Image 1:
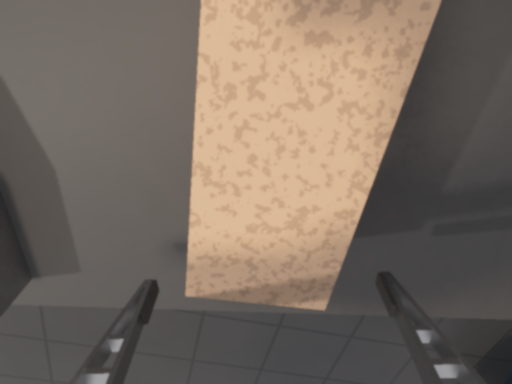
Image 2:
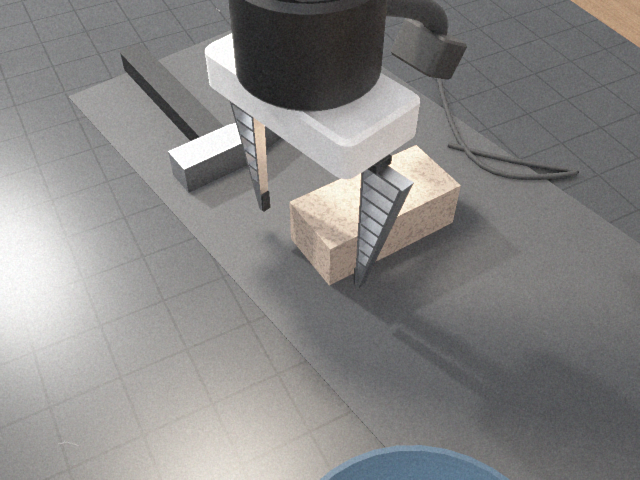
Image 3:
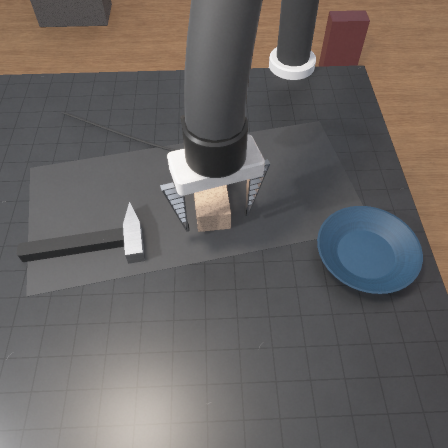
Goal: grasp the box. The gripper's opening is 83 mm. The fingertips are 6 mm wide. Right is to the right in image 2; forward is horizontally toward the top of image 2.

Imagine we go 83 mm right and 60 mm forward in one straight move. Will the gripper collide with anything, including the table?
No
